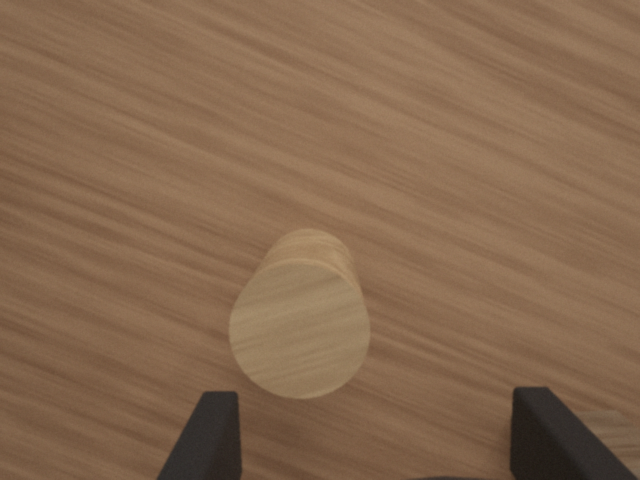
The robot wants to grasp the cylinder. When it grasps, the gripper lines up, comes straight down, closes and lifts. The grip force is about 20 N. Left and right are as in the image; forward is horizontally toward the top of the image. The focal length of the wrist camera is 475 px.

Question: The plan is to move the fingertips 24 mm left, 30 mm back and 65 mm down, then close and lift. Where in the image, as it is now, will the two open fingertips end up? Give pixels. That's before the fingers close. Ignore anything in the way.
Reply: (212, 408) and (378, 405)

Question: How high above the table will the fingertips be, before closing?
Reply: 96 mm

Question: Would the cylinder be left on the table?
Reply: Yes
